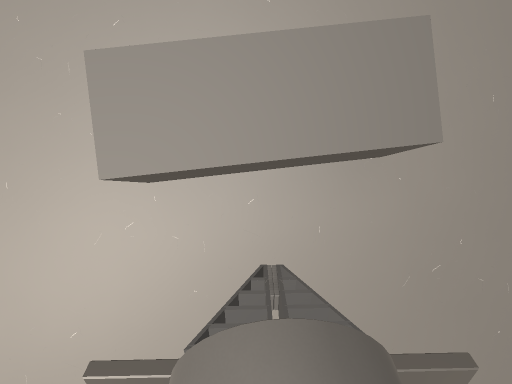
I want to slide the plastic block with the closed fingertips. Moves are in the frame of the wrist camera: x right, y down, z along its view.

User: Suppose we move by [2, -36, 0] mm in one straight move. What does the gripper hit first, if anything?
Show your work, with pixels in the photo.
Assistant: Path of the gripper's tip: [271, 271] to [275, 202]
Height above the table: 49 mm to 49 mm
Nothing is in the way.
Answer: Nothing

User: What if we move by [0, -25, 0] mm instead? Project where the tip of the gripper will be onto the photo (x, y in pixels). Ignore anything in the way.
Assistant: [271, 223]

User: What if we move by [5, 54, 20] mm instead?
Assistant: [278, 353]

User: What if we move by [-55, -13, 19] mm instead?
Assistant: [175, 240]

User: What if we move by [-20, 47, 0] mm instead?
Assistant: [231, 363]
